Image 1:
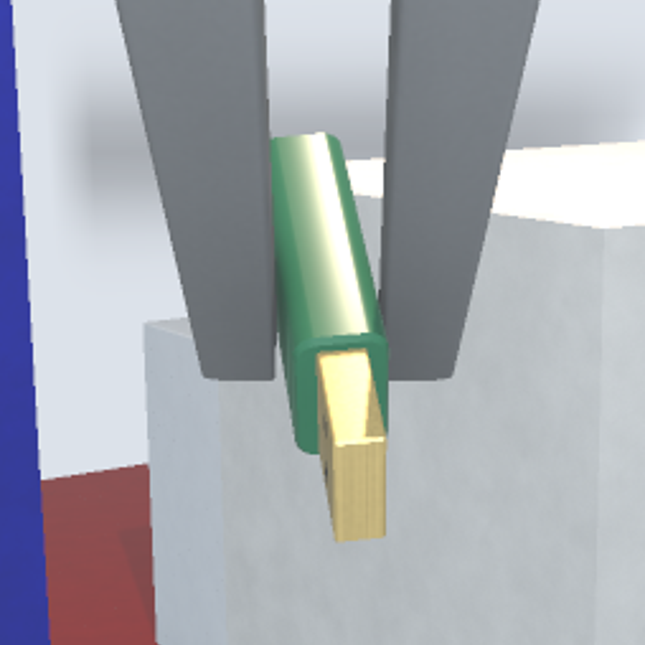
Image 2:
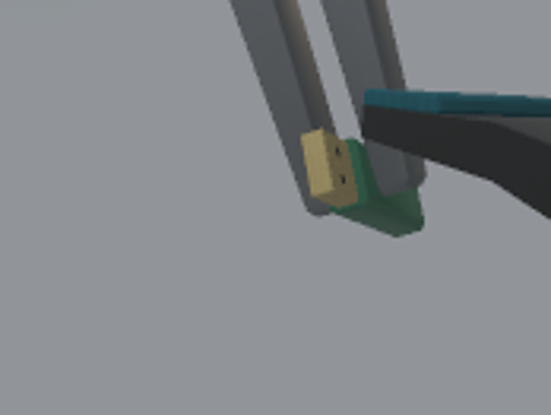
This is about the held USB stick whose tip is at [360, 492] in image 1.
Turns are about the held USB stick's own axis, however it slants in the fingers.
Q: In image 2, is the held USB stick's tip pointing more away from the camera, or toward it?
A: Toward
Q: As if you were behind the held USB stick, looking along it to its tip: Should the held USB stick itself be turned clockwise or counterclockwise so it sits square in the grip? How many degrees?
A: Counterclockwise, 1 degree
